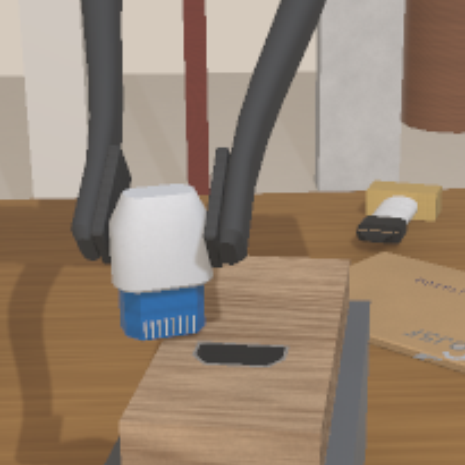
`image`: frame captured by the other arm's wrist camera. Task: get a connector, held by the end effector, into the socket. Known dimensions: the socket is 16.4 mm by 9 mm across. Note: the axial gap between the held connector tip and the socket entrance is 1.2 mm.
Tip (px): [165, 329]
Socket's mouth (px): [239, 354]
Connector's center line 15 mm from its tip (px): [161, 257]
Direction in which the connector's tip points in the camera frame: [0.01, 0.94, 0.33]
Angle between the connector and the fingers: 50 degrees
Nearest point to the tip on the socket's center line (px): [239, 348]
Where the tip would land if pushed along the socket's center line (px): [165, 335]
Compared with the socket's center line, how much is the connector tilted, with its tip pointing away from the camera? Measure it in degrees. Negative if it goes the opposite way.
-1
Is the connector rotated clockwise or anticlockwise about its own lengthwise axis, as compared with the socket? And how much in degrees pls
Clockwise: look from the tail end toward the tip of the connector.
Anticlockwise, 26 degrees
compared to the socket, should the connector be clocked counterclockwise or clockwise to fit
clockwise
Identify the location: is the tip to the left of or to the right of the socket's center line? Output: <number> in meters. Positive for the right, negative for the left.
-0.0141
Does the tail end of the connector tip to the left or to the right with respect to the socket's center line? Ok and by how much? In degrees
Left, 1 degree
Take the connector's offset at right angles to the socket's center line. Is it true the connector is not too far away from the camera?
No
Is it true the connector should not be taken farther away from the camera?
Yes
